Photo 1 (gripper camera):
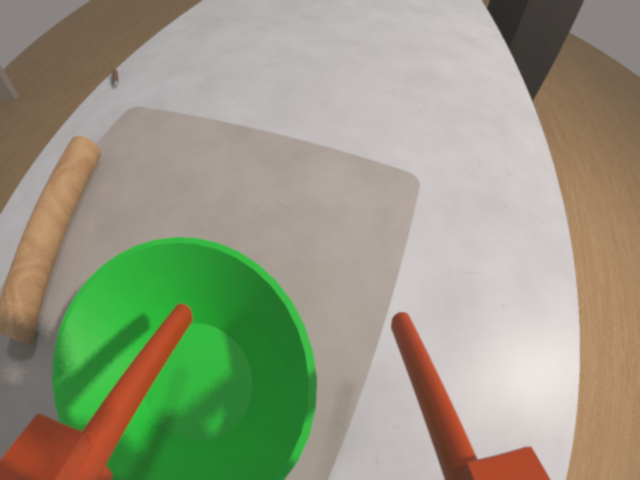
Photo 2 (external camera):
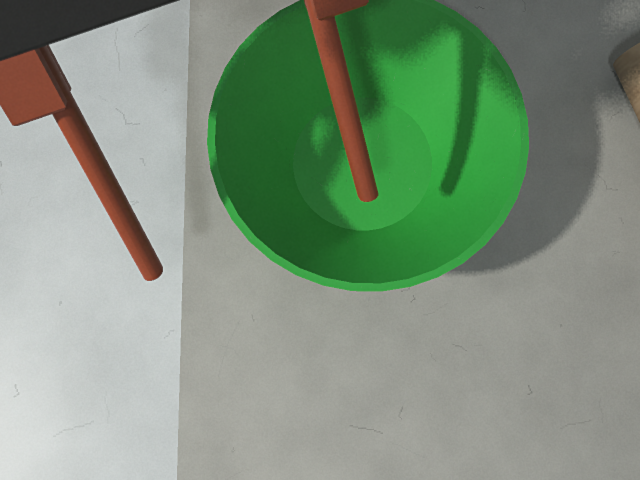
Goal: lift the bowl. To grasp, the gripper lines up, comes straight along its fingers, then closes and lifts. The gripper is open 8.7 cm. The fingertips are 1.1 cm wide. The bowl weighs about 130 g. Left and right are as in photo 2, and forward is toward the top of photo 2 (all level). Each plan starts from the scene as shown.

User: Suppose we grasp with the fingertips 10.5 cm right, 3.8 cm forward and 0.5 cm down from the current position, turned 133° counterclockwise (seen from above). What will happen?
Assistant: It slips out of the fingers as they lift.

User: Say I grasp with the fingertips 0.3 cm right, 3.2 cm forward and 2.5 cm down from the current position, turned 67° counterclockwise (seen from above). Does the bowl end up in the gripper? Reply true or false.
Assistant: false

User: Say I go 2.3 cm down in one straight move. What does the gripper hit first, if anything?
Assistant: Nothing

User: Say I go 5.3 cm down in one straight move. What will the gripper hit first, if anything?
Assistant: The bowl

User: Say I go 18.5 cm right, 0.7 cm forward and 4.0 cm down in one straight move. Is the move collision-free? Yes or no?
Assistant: No

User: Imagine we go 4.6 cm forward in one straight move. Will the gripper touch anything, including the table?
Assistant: No

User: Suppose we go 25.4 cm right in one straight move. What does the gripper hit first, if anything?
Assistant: Nothing
